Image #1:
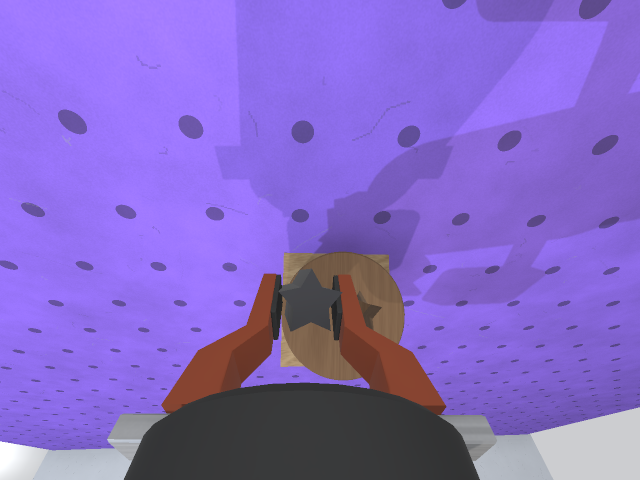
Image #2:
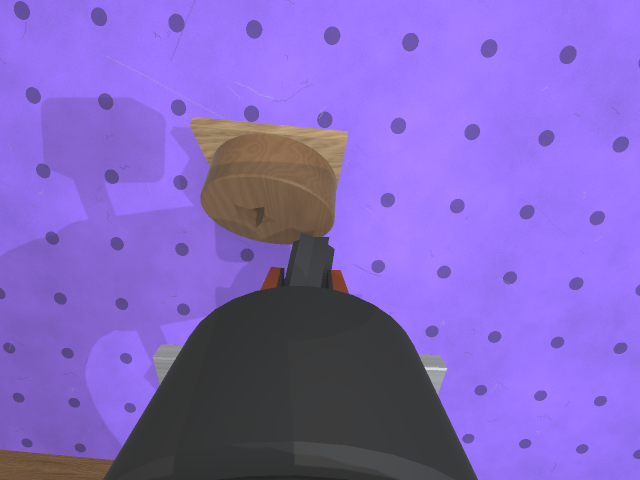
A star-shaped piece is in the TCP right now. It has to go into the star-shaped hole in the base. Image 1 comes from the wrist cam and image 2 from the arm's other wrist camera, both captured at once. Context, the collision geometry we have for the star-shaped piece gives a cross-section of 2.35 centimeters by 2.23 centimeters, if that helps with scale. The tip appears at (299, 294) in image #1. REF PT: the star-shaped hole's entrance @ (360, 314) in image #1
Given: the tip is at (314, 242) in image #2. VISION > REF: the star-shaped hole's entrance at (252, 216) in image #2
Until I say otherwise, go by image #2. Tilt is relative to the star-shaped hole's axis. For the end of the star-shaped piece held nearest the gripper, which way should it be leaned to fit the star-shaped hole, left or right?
right
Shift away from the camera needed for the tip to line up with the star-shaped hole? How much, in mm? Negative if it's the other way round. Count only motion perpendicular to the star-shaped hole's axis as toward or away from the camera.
-6.6
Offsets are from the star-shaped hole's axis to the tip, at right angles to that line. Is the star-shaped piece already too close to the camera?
No
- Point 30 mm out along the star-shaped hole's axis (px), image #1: (378, 325)
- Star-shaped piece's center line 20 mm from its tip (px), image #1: (304, 297)
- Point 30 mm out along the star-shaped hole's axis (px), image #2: (240, 272)
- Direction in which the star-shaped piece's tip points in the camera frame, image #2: [0.18, -0.89, 0.42]
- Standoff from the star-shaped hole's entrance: 6.4 mm
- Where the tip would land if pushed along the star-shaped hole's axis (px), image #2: (315, 232)
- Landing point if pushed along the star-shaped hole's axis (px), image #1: (299, 293)
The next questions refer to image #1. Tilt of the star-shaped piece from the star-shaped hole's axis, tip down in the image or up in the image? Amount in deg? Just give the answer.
0.0 deg
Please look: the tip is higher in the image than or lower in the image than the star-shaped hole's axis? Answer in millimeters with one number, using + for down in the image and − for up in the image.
-11.5
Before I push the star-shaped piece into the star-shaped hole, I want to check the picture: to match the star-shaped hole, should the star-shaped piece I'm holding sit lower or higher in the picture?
lower
